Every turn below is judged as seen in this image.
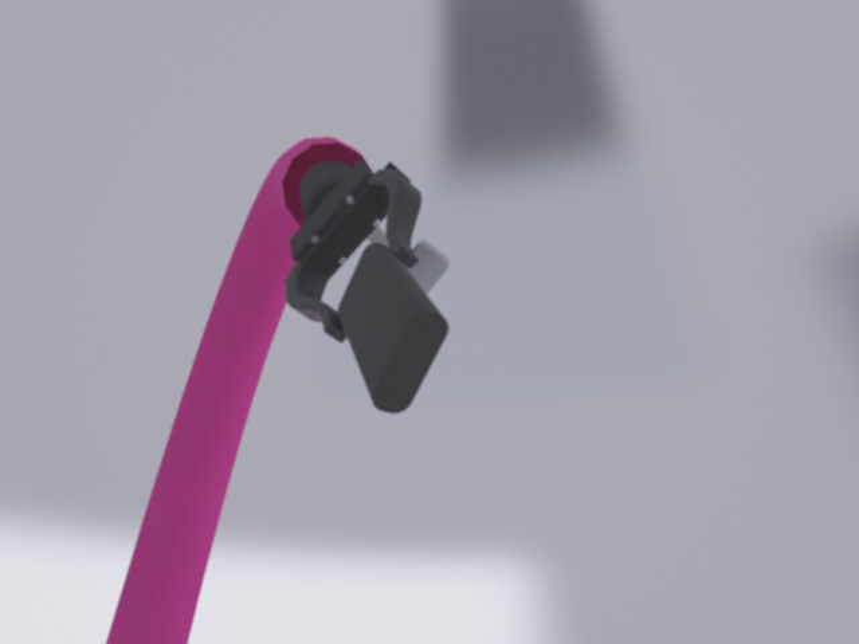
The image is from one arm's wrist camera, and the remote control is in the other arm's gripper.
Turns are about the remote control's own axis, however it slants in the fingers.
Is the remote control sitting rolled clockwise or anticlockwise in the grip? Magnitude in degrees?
anticlockwise, 17°
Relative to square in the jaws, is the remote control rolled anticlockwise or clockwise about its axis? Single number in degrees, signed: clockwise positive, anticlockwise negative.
-17
